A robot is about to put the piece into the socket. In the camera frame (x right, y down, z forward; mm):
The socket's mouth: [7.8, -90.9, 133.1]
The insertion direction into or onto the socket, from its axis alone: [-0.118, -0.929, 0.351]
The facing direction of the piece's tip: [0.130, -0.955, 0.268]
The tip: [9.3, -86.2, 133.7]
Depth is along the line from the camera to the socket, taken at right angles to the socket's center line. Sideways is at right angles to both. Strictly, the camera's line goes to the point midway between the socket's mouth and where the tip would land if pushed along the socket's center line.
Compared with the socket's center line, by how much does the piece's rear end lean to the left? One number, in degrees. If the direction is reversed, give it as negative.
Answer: 15
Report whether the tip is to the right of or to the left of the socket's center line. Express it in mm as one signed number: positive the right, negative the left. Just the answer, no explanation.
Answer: 0.5
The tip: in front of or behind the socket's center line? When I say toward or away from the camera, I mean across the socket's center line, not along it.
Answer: Behind
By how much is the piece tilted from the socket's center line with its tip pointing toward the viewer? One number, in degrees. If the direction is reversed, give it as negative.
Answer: 1
